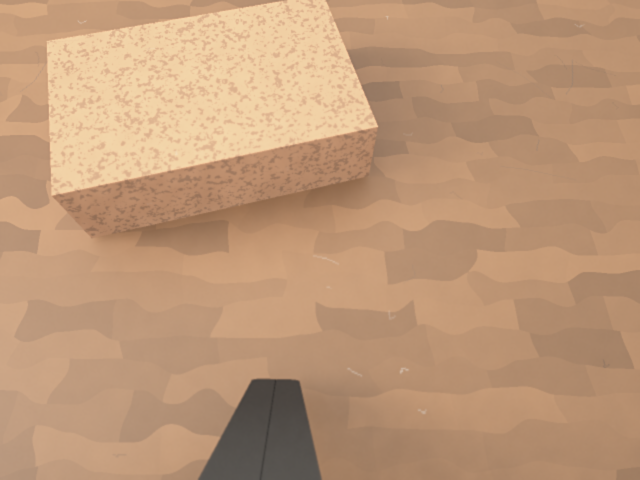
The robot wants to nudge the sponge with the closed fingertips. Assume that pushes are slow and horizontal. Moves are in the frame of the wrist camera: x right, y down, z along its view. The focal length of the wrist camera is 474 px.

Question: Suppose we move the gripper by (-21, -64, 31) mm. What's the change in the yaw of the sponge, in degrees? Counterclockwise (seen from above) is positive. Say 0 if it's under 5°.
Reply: 0

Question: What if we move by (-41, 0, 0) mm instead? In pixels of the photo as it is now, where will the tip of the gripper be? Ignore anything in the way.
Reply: (122, 384)

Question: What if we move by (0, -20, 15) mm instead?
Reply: (280, 301)

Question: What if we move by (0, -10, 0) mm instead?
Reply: (276, 347)
